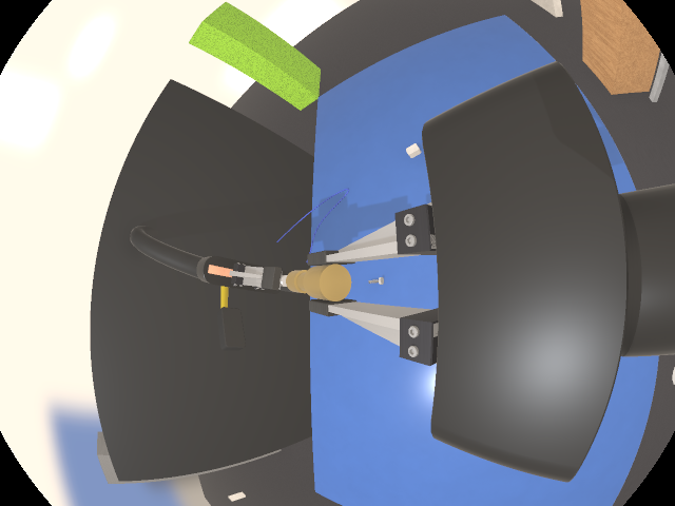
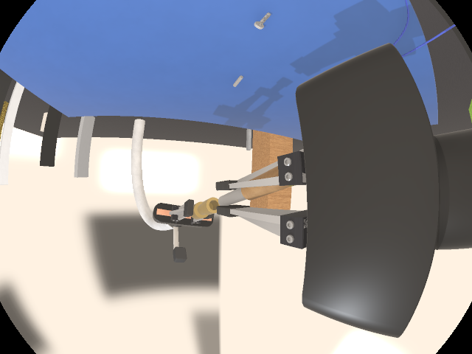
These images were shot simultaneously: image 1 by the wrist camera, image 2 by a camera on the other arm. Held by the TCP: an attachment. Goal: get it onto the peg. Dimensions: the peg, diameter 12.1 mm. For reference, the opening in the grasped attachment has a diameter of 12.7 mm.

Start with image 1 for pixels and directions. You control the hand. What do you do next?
It's lined up and straight, so slide it straight on.
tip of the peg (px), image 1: (286, 281)
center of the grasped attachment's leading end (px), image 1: (295, 281)
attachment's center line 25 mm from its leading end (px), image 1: (306, 281)
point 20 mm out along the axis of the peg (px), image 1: (293, 281)
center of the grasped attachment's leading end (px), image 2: (214, 205)
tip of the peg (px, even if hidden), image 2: (222, 201)
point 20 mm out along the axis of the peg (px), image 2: (215, 204)
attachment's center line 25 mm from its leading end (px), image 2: (206, 207)
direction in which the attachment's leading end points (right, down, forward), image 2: [0.50, -0.30, -0.81]
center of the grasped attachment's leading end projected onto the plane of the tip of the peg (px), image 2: (223, 201)
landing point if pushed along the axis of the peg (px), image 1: (286, 280)
